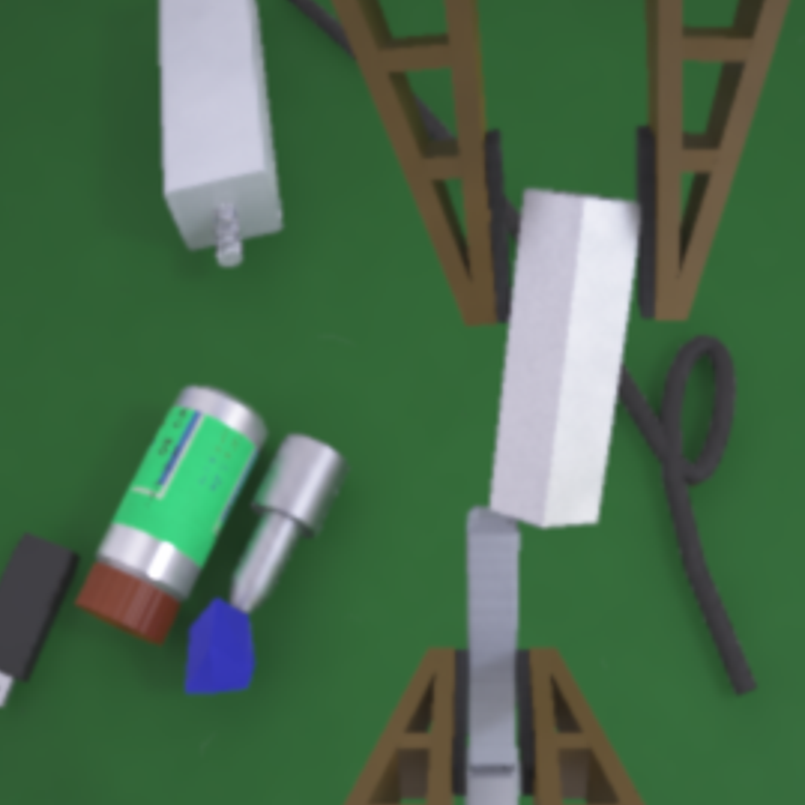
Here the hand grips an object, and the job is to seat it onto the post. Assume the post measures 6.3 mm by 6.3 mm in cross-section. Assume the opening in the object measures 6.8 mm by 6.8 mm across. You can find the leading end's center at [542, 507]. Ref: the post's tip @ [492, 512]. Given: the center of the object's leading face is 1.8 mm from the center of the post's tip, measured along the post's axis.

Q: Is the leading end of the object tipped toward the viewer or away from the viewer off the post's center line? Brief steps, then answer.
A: If it were straight, the object would be seen about 67° from end-on
It's seen about 70° from end-on
Its rear end leans 70 - 67 = 3° away from the viewer, so its leading end points toward the viewer
Final answer: Toward
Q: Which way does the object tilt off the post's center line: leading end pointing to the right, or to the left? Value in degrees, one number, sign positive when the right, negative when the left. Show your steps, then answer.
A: Leading end at [542, 507]
30 mm back along its center line: [573, 263]
If it were straight, that would be at [548, 263]
The difference has a component of 25.8 px to the right
At about 8.9 px/mm, that's 25.8 / 8.9 = 2.9 mm
Its rear end leans asin(2.9 / 30) = 6° that way, so its leading end points to the left
Final answer: -6
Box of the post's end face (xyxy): [472, 504, 514, 520]
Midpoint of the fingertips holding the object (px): [575, 312]
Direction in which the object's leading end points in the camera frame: [-0.10, 0.87, 0.47]
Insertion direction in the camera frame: [0.00, 0.85, 0.52]
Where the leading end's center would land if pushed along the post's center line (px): [542, 520]
